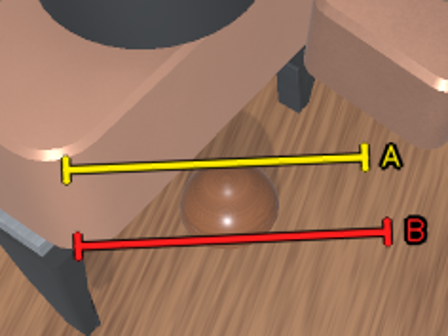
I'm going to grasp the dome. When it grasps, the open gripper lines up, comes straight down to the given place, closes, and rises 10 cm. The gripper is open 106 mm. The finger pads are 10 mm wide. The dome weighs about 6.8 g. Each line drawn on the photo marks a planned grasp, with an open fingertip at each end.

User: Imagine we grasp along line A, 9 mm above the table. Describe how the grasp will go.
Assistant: It slips out as the fingers close.
